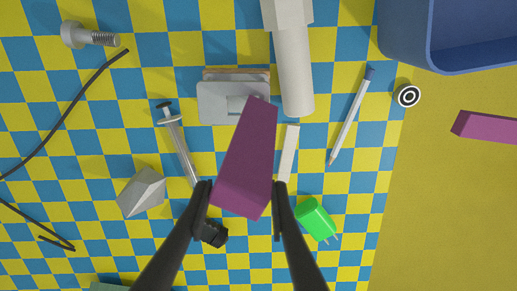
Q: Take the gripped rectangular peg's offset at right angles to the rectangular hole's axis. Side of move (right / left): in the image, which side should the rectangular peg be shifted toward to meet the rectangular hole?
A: Left
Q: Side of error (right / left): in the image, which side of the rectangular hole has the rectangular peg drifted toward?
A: Right
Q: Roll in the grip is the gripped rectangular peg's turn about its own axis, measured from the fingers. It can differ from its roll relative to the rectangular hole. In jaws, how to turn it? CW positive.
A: -23°
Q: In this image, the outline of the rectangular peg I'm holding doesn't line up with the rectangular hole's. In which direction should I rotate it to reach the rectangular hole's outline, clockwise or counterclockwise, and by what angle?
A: Counterclockwise, 23°.
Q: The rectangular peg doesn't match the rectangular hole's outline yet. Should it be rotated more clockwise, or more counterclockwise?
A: It should be rotated more counterclockwise.
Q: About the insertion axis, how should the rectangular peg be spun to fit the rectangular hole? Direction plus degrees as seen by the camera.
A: CCW 23°
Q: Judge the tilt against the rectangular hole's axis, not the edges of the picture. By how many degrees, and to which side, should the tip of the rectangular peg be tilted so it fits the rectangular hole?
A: 5° to the left
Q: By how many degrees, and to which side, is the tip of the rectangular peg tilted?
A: 5° to the right
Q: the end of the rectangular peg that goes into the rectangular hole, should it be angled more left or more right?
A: left
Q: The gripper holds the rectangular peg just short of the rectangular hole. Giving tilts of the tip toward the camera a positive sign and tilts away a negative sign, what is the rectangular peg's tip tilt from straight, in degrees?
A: +4°
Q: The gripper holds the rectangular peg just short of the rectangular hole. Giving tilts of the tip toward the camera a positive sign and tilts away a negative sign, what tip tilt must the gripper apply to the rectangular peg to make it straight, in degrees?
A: -4°
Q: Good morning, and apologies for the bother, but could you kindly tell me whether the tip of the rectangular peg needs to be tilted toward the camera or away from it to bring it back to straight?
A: Away
